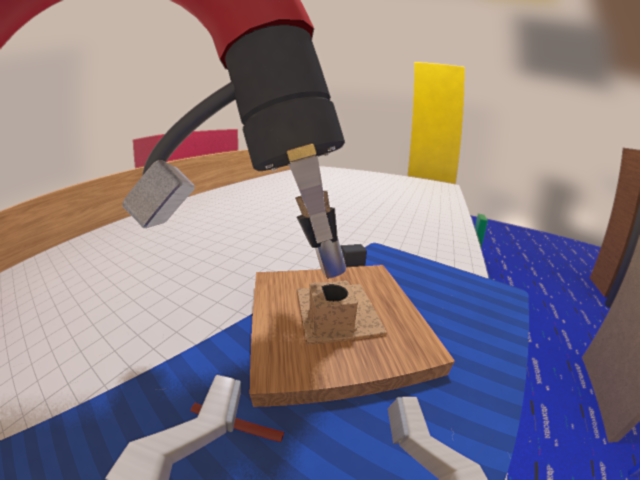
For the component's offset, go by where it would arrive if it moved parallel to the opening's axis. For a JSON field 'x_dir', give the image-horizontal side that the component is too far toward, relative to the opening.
left

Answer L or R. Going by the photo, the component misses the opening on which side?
L

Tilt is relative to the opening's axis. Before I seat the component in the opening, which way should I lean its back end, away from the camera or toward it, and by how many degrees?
Toward the camera, by 9 degrees.

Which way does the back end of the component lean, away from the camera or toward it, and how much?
Away from the camera, 9 degrees.

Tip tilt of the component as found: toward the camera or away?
As found, the tip is tilted 9° toward the camera.

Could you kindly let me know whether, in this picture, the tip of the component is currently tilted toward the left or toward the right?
The tip is tilted toward the right.

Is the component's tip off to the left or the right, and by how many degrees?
The right, 18°

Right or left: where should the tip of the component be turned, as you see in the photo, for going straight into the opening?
left
